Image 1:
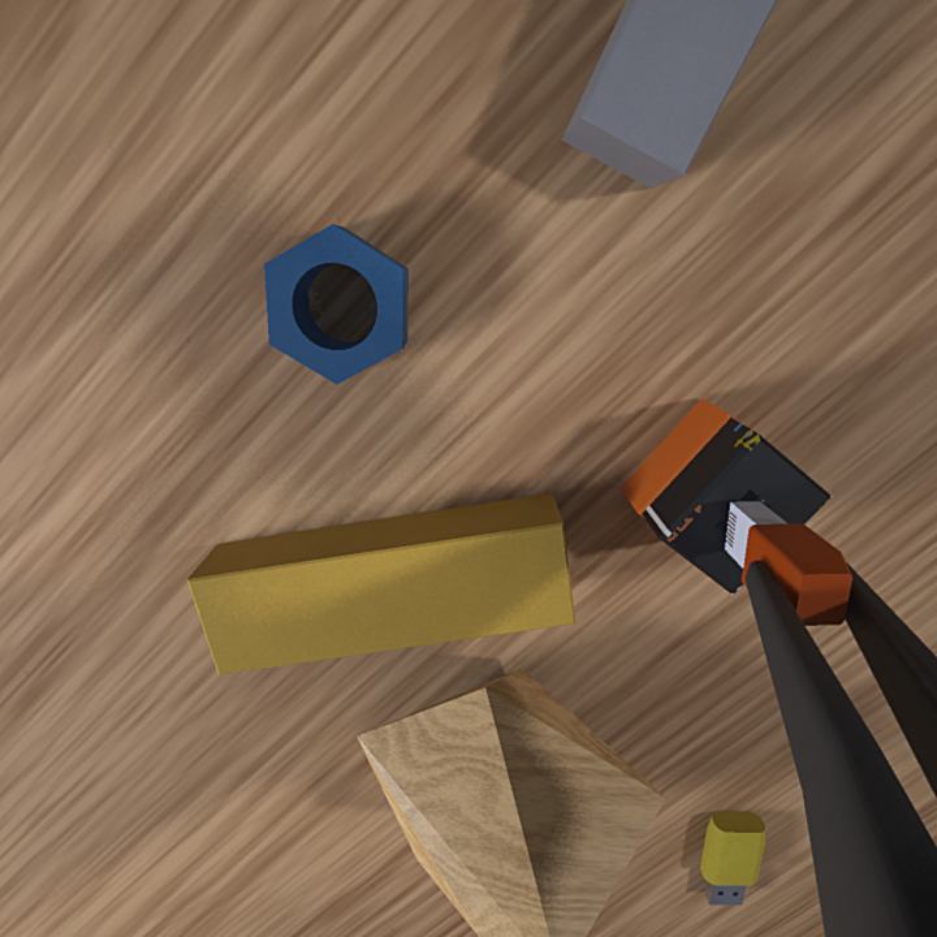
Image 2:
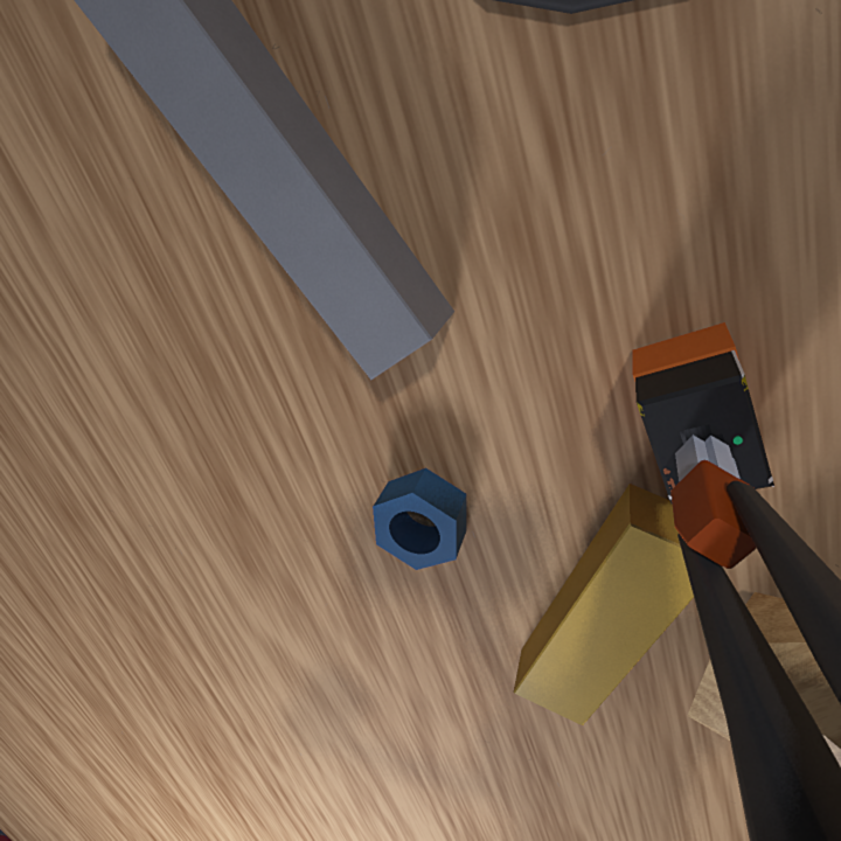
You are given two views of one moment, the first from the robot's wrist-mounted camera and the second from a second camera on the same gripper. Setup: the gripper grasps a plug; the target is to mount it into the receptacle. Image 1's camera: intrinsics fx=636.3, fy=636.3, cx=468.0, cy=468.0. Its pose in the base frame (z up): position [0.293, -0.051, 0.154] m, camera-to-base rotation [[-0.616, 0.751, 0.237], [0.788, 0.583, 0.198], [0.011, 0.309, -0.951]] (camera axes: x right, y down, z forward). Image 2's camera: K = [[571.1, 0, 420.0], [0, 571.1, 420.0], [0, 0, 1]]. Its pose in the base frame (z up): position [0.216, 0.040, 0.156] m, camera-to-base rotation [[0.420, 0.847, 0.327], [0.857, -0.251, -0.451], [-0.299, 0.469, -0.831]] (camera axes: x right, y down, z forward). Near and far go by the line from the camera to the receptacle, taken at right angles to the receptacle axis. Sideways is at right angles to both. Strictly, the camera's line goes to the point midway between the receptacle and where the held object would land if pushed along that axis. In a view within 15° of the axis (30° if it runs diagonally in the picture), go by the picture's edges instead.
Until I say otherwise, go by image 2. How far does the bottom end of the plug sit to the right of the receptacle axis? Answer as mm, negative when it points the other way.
0
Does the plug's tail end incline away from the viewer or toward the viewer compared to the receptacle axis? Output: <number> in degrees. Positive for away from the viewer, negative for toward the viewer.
-0.3
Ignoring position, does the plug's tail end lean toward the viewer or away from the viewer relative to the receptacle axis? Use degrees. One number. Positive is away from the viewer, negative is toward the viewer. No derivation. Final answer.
-0.3
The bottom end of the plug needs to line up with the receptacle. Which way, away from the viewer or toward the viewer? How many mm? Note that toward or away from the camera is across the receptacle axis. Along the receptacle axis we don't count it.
1 mm toward
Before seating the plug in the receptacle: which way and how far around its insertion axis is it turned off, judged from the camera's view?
counterclockwise 38.6°
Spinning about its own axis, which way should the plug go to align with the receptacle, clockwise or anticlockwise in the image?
It should go clockwise.
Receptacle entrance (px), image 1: (742, 516)
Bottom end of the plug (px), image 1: (741, 525)
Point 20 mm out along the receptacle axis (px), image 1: (784, 554)
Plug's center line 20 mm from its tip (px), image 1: (784, 564)
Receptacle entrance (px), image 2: (700, 447)
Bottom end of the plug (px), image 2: (704, 455)
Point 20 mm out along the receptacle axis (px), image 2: (710, 493)
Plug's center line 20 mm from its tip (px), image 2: (714, 502)
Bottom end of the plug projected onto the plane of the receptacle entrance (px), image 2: (703, 452)
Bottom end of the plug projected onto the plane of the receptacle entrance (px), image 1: (738, 522)
